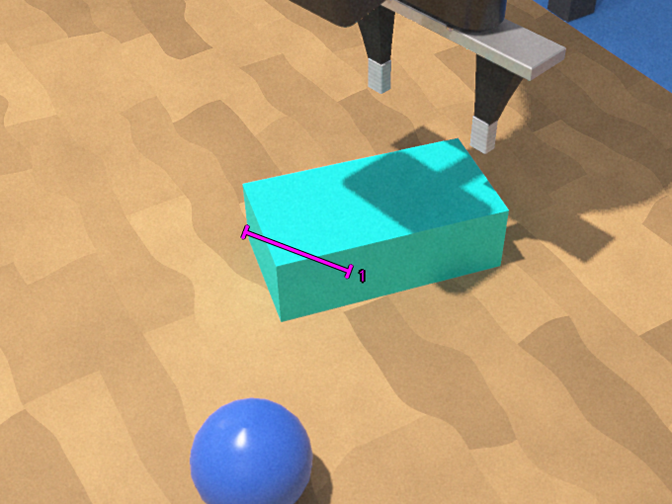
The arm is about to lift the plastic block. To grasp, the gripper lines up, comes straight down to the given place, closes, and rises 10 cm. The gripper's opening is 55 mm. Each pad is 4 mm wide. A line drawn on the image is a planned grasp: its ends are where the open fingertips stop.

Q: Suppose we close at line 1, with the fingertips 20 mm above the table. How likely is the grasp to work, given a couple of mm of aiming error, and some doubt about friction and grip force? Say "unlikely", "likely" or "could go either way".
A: unlikely
